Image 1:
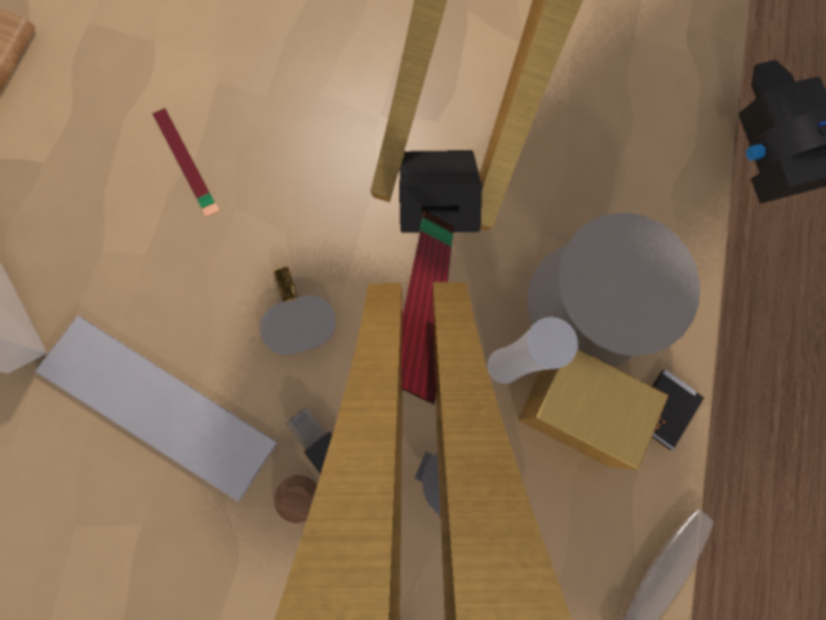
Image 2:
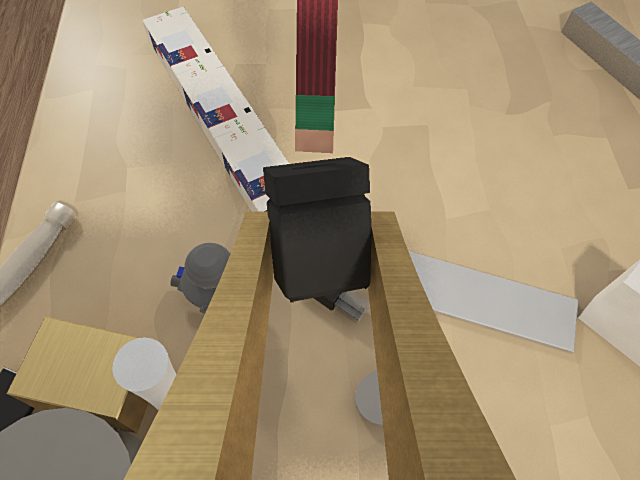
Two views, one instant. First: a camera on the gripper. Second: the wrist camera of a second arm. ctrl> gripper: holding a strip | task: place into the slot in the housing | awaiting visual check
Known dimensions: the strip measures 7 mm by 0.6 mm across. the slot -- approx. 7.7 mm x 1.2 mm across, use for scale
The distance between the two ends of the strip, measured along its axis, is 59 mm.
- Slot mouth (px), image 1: [440, 209]
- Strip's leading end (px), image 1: [438, 219]
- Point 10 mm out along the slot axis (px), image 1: [442, 228]
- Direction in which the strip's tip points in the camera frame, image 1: [0.09, -0.51, 0.86]
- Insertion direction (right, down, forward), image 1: [0.00, -0.52, 0.86]
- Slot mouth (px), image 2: [314, 166]
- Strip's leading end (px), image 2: [313, 152]
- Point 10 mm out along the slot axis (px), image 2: [310, 110]
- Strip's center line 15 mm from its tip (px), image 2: [315, 65]
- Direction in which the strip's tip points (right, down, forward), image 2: [-0.03, 0.96, 0.29]
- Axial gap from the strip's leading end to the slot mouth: 2.4 mm
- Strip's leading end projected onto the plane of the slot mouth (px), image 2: [314, 164]
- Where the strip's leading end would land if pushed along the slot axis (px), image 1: [438, 214]

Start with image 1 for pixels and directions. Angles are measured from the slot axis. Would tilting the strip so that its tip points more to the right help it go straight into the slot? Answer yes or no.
no

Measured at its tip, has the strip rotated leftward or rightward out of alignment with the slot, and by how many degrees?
Rightward, 5°

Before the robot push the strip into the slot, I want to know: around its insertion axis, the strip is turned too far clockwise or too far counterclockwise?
Too far clockwise

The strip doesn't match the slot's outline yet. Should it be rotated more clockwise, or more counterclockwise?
It should be rotated more counterclockwise.

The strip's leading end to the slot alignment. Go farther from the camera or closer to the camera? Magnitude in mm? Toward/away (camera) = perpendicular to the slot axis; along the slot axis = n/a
1.2 mm closer

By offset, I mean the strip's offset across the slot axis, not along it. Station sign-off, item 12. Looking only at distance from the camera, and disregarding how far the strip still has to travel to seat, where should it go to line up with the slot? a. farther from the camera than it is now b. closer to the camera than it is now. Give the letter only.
b

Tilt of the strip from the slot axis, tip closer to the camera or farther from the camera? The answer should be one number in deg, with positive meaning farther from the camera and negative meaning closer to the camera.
1

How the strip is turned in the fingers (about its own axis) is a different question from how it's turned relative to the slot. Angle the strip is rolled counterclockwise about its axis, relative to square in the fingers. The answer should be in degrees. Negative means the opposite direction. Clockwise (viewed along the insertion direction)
-29

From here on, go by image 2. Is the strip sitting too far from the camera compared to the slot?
Yes
